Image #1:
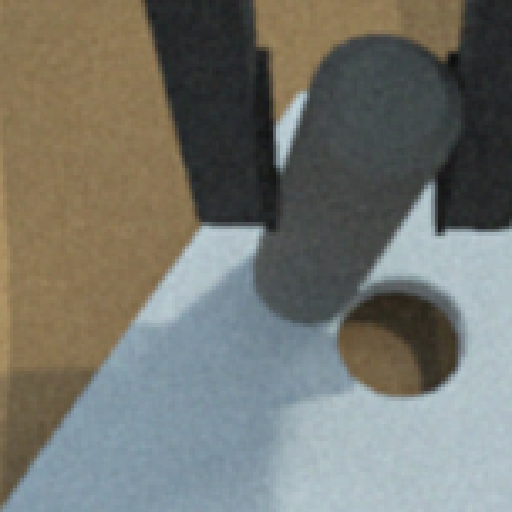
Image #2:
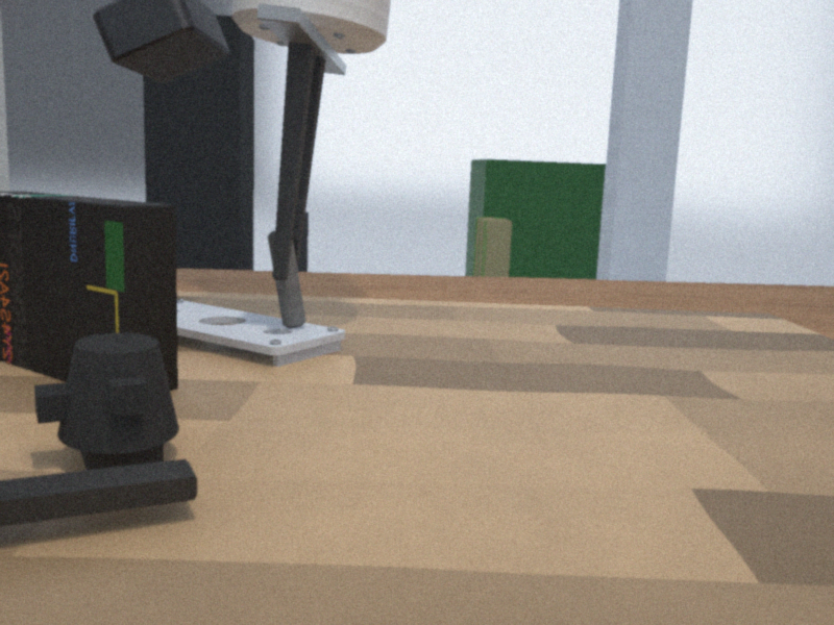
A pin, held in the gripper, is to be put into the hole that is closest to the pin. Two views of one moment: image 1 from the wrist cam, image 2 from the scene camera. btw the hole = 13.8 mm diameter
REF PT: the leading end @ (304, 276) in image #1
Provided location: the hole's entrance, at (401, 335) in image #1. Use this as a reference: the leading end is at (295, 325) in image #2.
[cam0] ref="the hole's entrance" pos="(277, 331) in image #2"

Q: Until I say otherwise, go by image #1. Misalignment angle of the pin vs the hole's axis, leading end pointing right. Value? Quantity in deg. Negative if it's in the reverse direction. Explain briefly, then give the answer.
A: Leading end at (304, 276)
30 mm back along its center line: (351, 178)
If it were straight, that would be at (313, 127)
The difference has a component of 45.0 px right
At about 11.74 px/mm, that's 45.0 / 11.74 = 3.8 mm
Its tail end leans asin(3.8 / 30) = 7° that way, so its leading end points left
Answer: -7
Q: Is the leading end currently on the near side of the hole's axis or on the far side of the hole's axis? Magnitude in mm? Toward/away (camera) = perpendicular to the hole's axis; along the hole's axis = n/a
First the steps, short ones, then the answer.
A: Image #1: leading end at (304, 276), hole at (401, 335)
Image #2: leading end at (295, 325), hole at (277, 331)
Let g be the gap along the axis, d the offset away from image #1's camera, and s the offset to the right in image #1
s ≈ -11.2 mm
In image #1 it looks 3.6 mm out along the axis: 0.4 g + 0.91 d + 0.1 s = 3.6
In image #2 it looks 2.7 mm out along the axis: 0.98 g - 0.07 d - 0.19 s = 2.7
Solving: g = 0.9 mm, d = 4.8 mm
Answer: Far side, 4.8 mm
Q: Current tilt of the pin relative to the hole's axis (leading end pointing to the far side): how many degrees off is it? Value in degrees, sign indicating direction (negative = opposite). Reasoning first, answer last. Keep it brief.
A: If it were straight, the pin would be seen about 25° from end-on
It's seen about 18° from end-on
Its tail end leans 25 - 18 = 7° to the near side, so its leading end points to the far side
Answer: +7
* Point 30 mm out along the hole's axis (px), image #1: (435, 199)
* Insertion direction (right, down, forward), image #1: [-0.04, 0.40, 0.91]
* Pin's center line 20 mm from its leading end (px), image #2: (288, 286)
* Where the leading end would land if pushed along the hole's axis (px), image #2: (295, 327)
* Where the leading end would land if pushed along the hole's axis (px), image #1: (303, 279)
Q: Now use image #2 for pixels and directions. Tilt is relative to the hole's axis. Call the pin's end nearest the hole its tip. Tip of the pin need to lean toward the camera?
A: Yes
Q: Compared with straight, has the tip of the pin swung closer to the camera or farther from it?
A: farther
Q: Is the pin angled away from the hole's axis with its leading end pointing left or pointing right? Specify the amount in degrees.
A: Right, 10°
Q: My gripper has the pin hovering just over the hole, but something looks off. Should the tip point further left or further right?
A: Further left.
